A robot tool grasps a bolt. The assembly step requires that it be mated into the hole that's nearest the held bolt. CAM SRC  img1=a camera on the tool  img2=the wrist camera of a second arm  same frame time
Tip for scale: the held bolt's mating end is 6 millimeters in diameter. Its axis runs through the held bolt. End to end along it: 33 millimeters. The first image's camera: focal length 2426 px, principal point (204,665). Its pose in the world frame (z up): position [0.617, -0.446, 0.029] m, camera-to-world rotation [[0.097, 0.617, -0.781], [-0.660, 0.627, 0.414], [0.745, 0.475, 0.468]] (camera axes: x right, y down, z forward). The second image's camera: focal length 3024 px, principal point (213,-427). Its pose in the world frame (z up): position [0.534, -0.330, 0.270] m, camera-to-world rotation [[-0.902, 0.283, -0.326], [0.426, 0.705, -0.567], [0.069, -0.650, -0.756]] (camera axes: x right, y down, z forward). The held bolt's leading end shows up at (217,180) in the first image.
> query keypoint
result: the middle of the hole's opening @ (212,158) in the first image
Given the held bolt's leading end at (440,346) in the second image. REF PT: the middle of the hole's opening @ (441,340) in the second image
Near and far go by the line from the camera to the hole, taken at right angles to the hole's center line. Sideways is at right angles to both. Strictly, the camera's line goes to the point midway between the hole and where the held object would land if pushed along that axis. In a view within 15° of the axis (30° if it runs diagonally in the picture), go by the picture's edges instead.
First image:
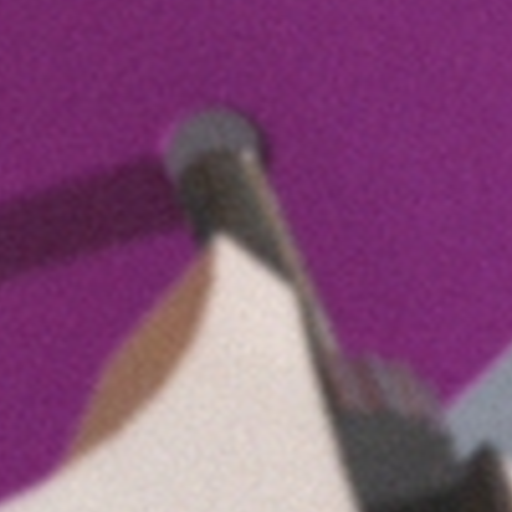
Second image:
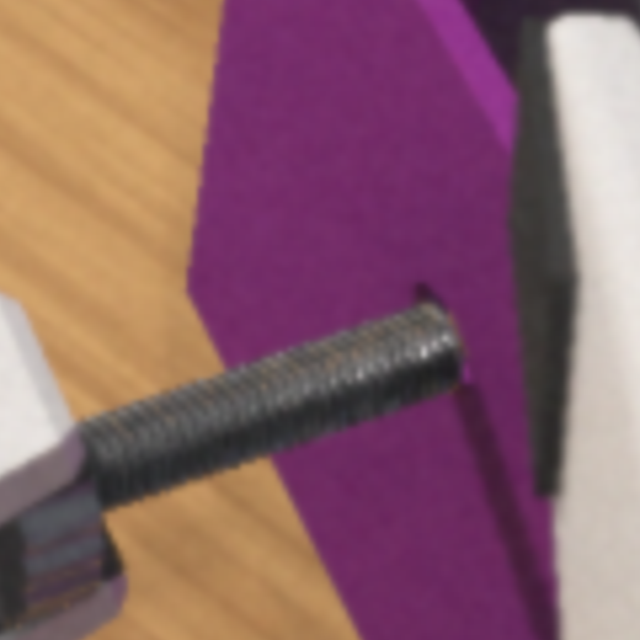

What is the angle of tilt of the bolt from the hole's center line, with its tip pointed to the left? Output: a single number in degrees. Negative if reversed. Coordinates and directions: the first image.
+6

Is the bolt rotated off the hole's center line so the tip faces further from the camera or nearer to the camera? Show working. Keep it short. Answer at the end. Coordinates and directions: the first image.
If it were straight, the bolt would be seen about 28° from end-on
It's seen about 36° from end-on
Its back end leans 36 - 28 = 8° further from the camera, so its tip points nearer to the camera
Answer: Nearer

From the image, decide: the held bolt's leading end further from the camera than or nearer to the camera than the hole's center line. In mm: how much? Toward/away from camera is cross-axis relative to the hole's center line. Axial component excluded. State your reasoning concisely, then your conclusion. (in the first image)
The first image: tip at (217,180), hole at (212,158)
The second image: tip at (440,346), hole at (441,340)
Let g be the gap along the axis, d the offset away from the first image's camera, and s the offset to the right in the first image
s ≈ 0.0 mm
In the first image it looks 1.5 mm out along the axis: 0.46 g + 0.89 d = 1.5
In the second image it looks 0.2 mm out along the axis: 0.95 g - 0.3 d - 0.08 s = 0.2
Solving: g = 0.6 mm, d = 1.4 mm
Answer: 1.4 mm further

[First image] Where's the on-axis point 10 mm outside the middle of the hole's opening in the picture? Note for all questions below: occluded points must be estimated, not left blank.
(228,230)

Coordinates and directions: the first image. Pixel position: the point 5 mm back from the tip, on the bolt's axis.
(234,223)

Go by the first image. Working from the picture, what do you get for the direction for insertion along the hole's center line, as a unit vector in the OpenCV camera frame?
[-0.10, -0.62, 0.78]

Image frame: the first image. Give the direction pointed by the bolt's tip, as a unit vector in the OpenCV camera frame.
[-0.22, -0.70, 0.68]

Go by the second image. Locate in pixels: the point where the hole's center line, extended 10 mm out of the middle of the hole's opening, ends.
(304,397)

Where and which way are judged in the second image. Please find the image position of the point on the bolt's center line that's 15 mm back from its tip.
(239,416)

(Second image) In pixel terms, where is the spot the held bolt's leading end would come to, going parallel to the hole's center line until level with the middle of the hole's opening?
(449,343)

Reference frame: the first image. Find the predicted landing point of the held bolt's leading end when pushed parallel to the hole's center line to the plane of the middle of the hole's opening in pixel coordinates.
(216,176)
